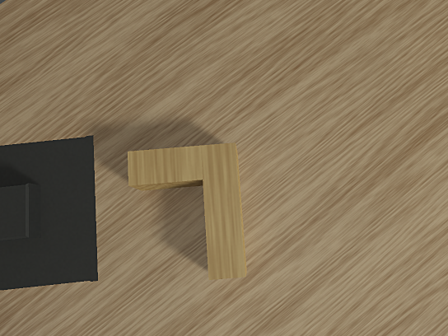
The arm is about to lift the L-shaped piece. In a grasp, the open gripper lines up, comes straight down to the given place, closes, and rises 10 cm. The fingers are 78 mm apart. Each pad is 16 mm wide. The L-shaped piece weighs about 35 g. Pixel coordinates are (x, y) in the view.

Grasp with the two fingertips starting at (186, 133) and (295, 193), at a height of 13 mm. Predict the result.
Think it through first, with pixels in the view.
Way in: clear.
The fingers overlap it by 10 mm from their tips.
They meet a corner or a slope.
That's too steep for friction to hold.
Answer: It slips out as the fingers close.
